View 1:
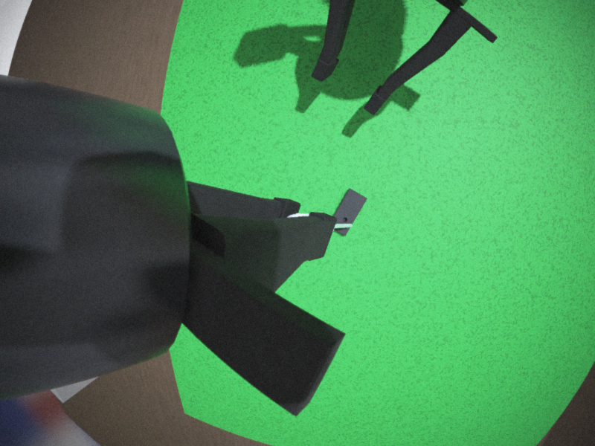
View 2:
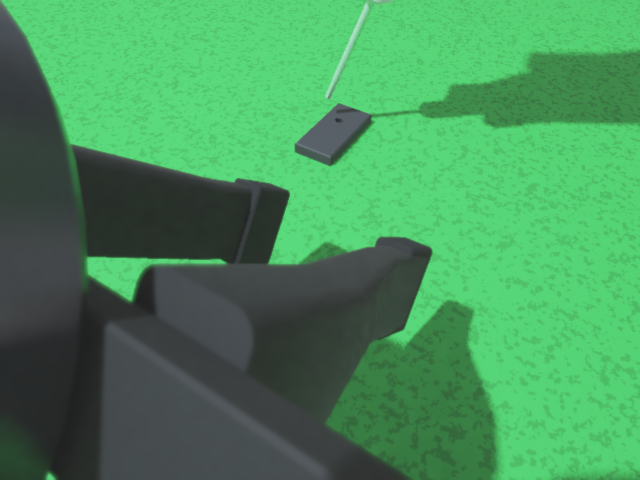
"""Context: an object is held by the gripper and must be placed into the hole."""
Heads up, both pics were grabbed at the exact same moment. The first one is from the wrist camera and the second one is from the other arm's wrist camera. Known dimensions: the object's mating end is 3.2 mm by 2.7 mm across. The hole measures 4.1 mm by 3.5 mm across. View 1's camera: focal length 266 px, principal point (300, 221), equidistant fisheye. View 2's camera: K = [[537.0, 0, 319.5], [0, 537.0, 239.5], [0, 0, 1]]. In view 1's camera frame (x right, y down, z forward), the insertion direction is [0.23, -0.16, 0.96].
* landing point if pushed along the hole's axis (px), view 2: (326, 115)
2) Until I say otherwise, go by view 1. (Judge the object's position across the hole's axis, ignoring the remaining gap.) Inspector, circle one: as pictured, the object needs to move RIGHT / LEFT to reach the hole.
Left
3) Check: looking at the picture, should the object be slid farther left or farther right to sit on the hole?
Farther left
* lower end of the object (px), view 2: (328, 97)
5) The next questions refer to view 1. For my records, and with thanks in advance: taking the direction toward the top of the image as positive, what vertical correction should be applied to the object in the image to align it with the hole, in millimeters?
+3.1 mm
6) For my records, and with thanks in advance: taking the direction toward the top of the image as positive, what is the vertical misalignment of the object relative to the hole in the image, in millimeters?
-3.1 mm
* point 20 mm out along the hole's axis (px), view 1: (343, 223)
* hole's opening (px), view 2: (339, 119)
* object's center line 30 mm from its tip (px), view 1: (337, 225)
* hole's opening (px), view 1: (345, 219)
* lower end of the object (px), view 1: (350, 225)
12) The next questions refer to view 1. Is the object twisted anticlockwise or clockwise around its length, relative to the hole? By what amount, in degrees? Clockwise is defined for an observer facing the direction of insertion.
Can't tell exactly from this view: somewhere between 7 degrees clockwise and 54 degrees anticlockwise. I'd look again from closer, or from another side.
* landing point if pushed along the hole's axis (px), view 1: (351, 223)
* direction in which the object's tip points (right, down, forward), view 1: [0.50, 0.00, 0.87]
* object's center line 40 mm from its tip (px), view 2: (361, 22)
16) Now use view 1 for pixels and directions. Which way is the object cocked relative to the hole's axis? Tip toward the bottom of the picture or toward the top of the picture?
down
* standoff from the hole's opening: 9.8 mm
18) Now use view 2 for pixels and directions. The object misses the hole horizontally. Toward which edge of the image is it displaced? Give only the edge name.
left
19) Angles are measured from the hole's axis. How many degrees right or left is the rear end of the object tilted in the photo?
17° right.
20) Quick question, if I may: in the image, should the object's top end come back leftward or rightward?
It should come back 17° leftward.
